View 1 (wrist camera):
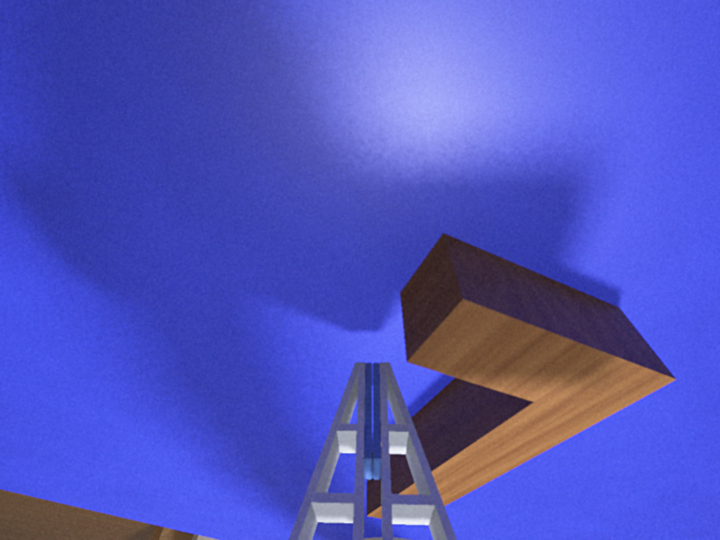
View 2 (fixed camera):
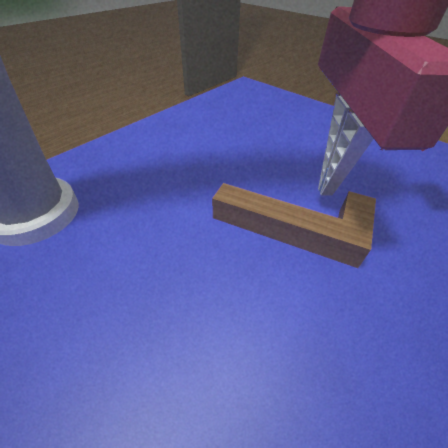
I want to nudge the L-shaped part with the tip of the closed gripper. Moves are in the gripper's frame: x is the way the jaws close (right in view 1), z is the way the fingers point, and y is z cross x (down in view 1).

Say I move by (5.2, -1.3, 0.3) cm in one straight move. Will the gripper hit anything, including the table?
Yes

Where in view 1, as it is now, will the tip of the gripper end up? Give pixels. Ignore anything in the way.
(533, 343)
